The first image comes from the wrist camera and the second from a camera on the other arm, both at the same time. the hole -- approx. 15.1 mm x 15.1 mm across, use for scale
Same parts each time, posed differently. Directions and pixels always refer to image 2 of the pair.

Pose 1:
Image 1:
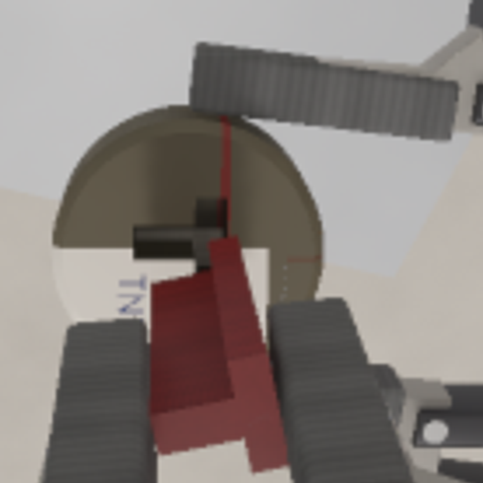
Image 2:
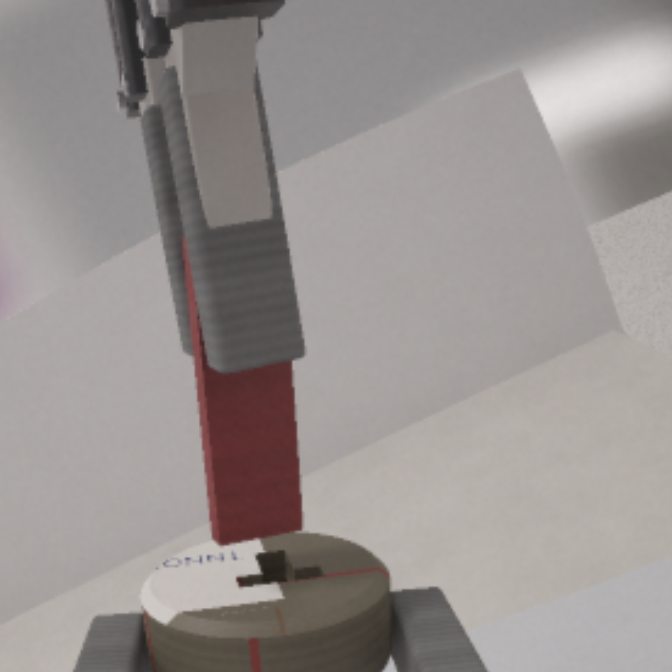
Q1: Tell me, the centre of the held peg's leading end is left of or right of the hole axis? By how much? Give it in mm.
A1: left, 4.2 mm
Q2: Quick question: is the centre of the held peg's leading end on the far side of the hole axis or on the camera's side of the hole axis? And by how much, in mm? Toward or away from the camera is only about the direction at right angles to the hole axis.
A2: camera's side, 3.5 mm
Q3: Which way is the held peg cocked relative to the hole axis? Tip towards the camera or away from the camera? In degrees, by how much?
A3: 0°
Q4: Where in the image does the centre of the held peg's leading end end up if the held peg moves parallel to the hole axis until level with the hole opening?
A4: (252, 575)
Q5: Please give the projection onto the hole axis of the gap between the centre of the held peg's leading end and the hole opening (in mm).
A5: 9.3 mm

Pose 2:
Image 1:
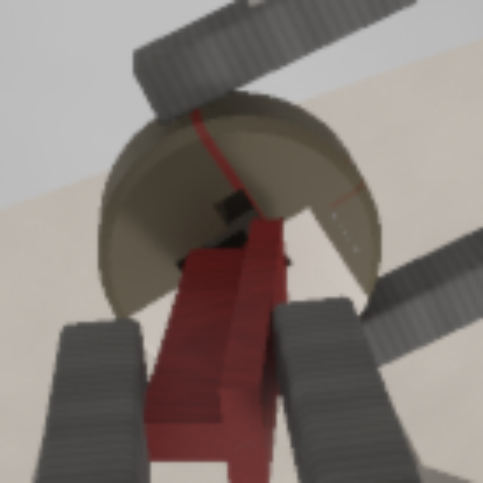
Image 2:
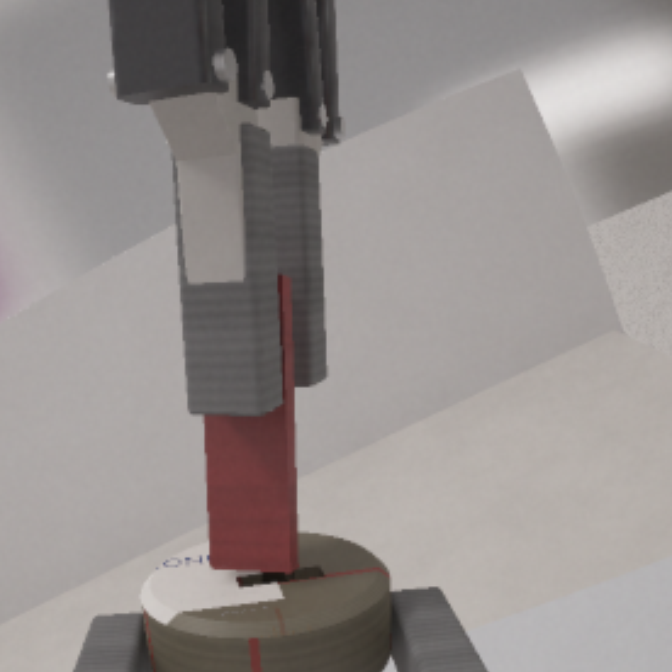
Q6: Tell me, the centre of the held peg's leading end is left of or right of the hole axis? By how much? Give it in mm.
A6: left, 2.0 mm
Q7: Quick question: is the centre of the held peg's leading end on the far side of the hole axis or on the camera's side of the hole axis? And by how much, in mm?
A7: camera's side, 1.0 mm
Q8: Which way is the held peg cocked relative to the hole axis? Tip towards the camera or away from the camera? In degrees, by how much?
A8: towards, 9°
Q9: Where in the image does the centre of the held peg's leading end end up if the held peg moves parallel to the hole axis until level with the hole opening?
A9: (264, 569)
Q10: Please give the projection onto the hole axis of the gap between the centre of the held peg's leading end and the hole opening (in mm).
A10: 1.4 mm

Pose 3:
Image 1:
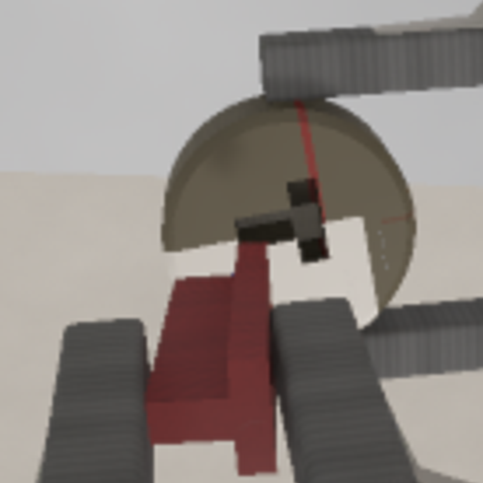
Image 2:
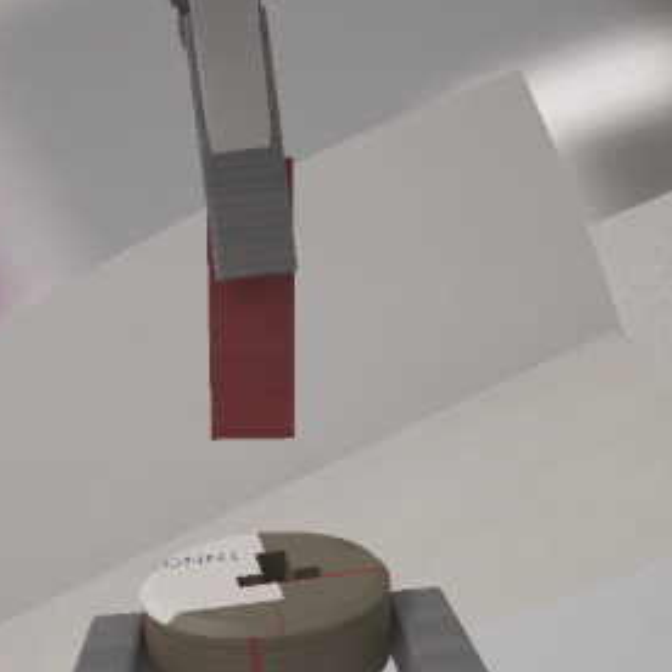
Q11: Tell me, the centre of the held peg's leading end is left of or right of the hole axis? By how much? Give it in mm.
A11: left, 2.2 mm
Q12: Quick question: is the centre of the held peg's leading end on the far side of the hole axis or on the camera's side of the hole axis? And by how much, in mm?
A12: far side, 10.4 mm
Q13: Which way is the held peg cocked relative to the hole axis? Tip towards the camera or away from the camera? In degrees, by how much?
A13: towards, 3°
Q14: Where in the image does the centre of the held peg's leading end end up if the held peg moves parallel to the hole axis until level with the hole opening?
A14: (262, 547)
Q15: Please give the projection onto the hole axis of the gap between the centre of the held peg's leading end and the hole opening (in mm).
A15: 22.4 mm
